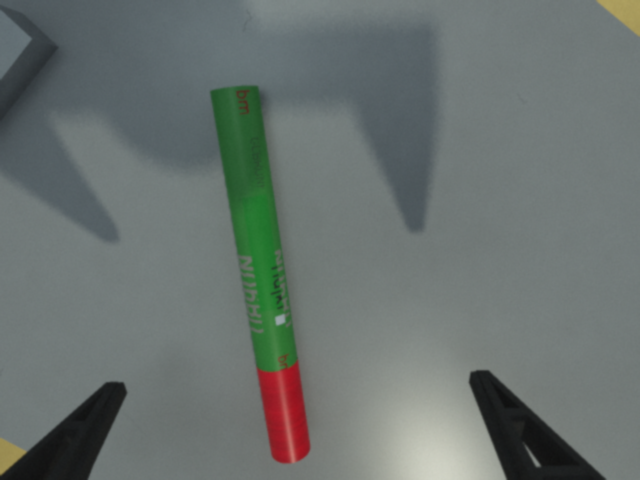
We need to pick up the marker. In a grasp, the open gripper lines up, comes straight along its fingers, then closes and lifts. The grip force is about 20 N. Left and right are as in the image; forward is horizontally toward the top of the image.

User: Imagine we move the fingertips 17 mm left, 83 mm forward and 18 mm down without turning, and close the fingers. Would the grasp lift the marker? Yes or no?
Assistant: No

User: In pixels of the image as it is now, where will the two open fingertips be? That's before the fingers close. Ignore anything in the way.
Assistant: [66, 109] and [415, 96]

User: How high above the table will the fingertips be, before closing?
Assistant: 22 mm
